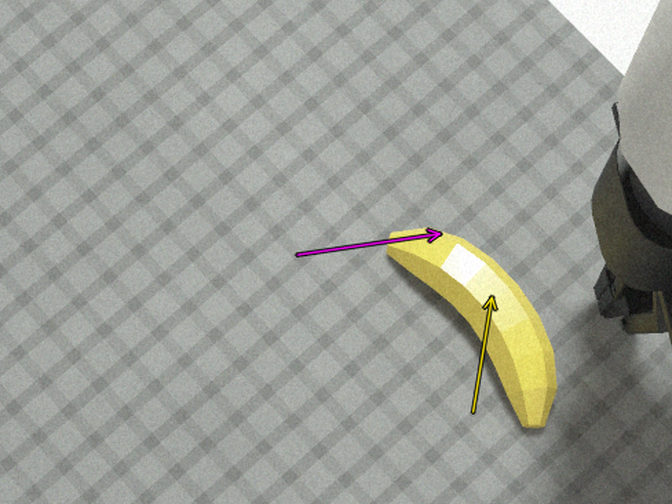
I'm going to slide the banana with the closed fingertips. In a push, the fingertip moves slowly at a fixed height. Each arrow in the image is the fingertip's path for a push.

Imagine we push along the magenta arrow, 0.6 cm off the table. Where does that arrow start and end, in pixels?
From [297, 254] to [439, 233]

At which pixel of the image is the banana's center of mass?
[486, 310]

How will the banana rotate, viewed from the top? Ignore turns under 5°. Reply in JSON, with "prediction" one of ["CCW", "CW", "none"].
{"prediction": "CW"}
